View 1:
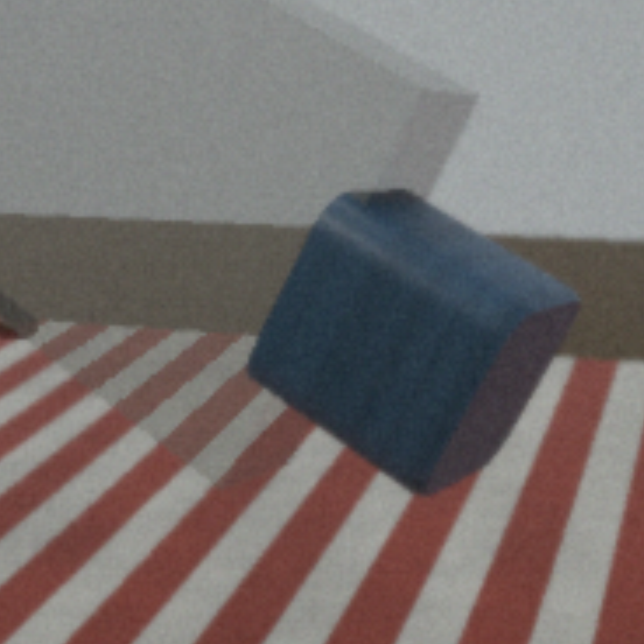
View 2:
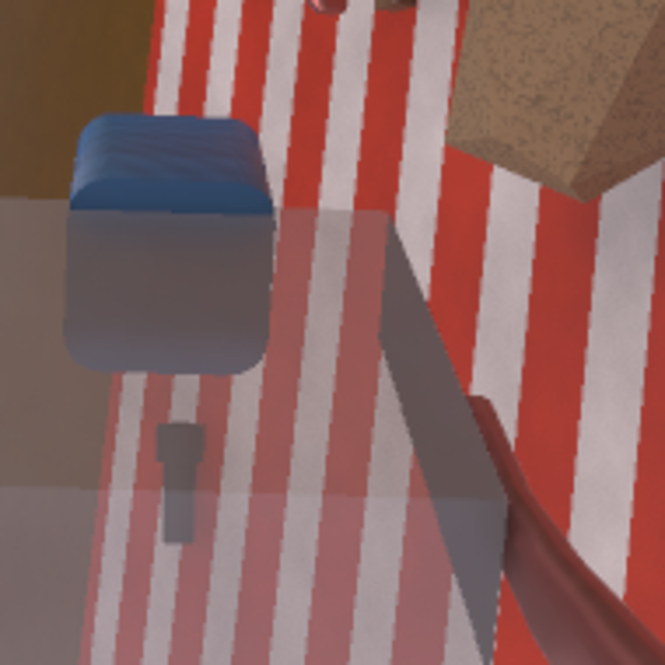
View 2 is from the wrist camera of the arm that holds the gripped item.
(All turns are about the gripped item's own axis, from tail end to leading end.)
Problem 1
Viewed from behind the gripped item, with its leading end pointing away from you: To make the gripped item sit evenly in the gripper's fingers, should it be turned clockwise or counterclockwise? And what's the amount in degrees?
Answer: Counterclockwise, 4°
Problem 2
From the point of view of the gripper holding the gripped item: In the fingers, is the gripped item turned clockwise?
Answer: Yes
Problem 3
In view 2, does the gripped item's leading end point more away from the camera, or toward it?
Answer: Away
